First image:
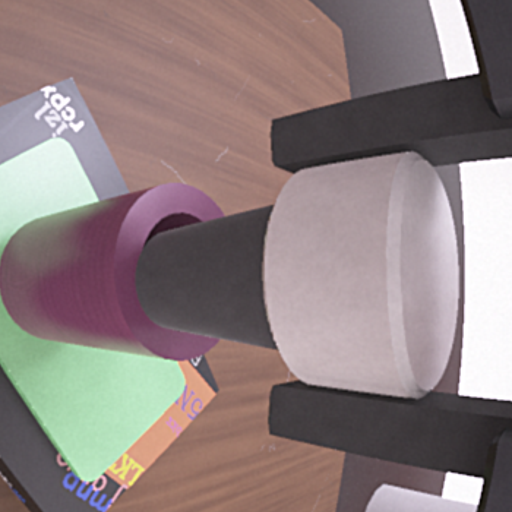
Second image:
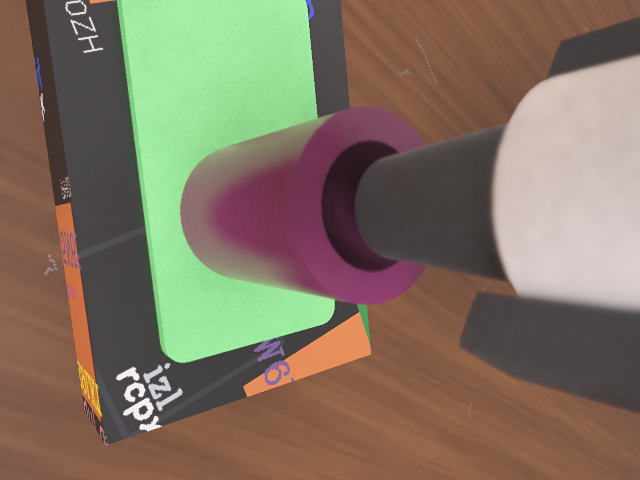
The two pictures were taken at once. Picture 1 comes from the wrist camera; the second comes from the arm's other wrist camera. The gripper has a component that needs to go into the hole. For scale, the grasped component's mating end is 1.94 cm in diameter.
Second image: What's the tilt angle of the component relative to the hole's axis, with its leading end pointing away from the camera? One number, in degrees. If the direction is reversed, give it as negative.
0
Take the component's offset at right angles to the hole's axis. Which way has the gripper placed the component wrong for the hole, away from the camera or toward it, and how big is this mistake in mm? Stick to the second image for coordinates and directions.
Away from the camera, 3.7 mm.
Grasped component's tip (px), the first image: [172, 279]
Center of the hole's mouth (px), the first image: [185, 271]
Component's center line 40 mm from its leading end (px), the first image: [412, 275]
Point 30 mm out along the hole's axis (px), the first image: [346, 266]
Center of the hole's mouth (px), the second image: [374, 206]
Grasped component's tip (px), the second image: [394, 207]
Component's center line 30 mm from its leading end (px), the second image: [585, 200]
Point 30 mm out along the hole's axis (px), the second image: [563, 197]
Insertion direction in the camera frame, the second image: [-0.57, -0.02, 0.82]
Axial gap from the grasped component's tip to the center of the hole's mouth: 0.4 mm
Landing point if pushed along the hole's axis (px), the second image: [392, 208]
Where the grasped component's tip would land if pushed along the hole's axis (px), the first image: [171, 280]
